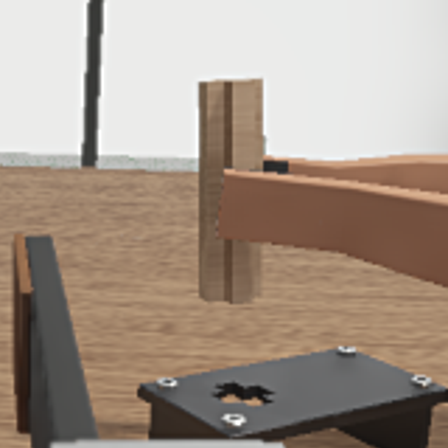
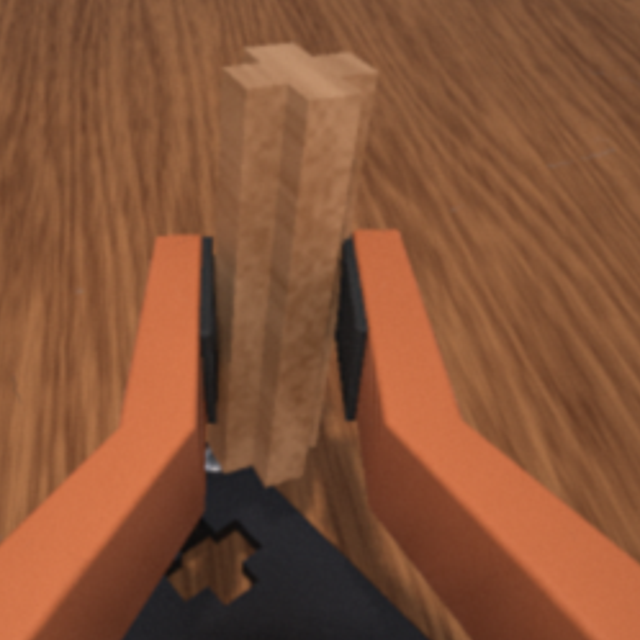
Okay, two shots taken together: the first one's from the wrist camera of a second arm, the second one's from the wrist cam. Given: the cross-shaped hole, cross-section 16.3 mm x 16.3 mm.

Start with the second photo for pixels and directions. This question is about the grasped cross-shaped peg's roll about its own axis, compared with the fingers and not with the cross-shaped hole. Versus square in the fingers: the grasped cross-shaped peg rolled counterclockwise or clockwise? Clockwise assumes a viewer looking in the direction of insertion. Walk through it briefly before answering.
Across its leading end, its midline runs from (216, 458) to (306, 432)
Square in the fingers, that would run from (212, 443) to (311, 447)
So it's rolled about 24° counterclockwise
So: Counterclockwise
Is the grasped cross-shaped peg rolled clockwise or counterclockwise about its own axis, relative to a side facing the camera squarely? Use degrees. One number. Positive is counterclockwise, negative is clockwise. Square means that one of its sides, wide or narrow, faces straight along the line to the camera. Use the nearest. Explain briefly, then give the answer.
Across its leading end, its midline runs from (216, 458) to (306, 432)
Square to the camera, that would run from (212, 440) to (311, 450)
So it's rolled about 30° counterclockwise
So: 30
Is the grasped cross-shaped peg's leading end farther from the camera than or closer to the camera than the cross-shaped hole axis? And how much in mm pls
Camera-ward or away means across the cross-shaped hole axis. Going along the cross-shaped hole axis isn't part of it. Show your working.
The second photo: leading end at (262, 445), cross-shaped hole at (212, 558)
The first photo: leading end at (230, 297), cross-shaped hole at (242, 393)
Let g be the gap along the axis, d the offset away from the second photo's camera, and s the offset to the right in the second photo
s ≈ 7.9 mm
In the second photo it looks 16.3 mm out along the axis: 0.51 g + 0.86 d - 0.05 s = 16.3
In the first photo it looks 25.2 mm out along the axis: 0.94 g - 0.02 d + 0.35 s = 25.2
Solving: g = 24.0 mm, d = 5.2 mm
So: Farther, 5.2 mm
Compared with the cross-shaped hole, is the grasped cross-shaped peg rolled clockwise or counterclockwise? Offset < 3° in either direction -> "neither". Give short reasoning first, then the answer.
Across its leading end, its midline runs from (216, 458) to (306, 432)
Matched to the cross-shaped hole, that would run from (222, 467) to (298, 424)
So it's rolled about 15° clockwise
So: Clockwise
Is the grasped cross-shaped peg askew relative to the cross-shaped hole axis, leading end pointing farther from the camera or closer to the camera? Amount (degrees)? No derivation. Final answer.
Closer, 4°
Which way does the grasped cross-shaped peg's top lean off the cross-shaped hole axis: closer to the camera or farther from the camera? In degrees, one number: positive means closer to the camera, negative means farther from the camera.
-4
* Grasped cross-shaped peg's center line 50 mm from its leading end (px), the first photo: (230, 107)
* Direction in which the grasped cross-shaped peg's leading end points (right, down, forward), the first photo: [0.05, 0.97, 0.23]
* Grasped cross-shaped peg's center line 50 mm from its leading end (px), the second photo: (294, 132)
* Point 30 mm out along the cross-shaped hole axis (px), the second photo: (208, 446)
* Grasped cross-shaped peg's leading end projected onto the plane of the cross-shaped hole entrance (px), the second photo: (258, 532)
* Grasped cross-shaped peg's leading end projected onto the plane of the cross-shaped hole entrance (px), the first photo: (223, 382)
